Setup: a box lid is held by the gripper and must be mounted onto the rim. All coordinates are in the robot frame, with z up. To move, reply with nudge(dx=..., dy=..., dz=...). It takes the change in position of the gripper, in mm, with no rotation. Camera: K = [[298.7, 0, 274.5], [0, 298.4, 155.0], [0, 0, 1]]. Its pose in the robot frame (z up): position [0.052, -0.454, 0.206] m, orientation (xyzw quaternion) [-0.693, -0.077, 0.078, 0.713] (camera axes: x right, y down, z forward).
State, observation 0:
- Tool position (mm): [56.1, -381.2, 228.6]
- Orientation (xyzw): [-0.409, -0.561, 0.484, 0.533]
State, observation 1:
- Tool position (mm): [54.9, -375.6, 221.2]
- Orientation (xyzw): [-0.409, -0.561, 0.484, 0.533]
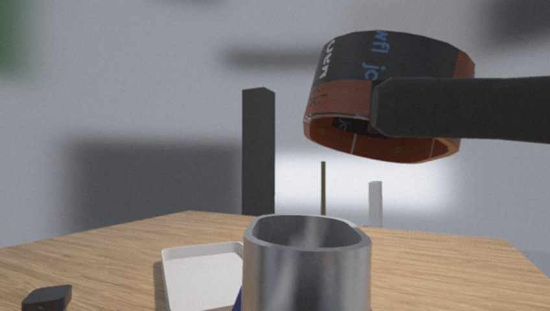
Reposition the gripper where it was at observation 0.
nudge(dx=1.2, dy=-5.6, dz=7.4)
